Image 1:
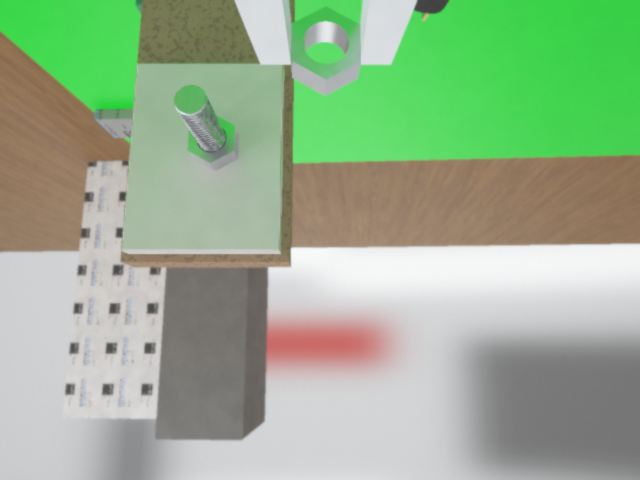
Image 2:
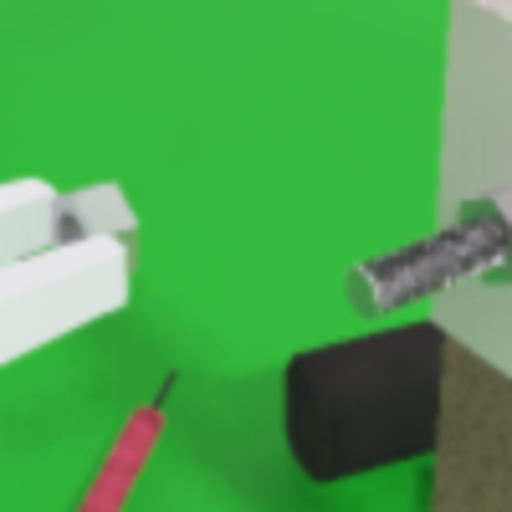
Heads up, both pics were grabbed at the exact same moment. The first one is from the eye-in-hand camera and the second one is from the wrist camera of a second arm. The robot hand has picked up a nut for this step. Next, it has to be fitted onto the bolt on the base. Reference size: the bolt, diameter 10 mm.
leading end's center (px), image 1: [324, 61]
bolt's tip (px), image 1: [190, 99]
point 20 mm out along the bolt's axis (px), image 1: [169, 62]
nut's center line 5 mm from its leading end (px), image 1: [325, 50]
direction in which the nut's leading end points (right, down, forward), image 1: [-0.03, 0.18, 0.98]
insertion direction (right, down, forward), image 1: [0.00, 0.21, 0.98]
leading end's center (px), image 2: [116, 227]
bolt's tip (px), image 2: [360, 294]
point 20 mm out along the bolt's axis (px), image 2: [265, 333]
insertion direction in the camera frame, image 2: [0.78, -0.31, 0.53]
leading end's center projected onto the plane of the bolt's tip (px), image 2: [226, 188]
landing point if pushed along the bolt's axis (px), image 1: [325, 104]

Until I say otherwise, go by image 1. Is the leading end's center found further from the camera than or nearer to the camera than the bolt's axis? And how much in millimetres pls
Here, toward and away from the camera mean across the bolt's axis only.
nearer, 13 mm

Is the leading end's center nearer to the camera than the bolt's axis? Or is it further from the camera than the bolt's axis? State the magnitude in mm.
nearer, 13 mm

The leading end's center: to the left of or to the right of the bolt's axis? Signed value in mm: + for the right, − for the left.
37

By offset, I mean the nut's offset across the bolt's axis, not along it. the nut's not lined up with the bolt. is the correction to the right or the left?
to the left
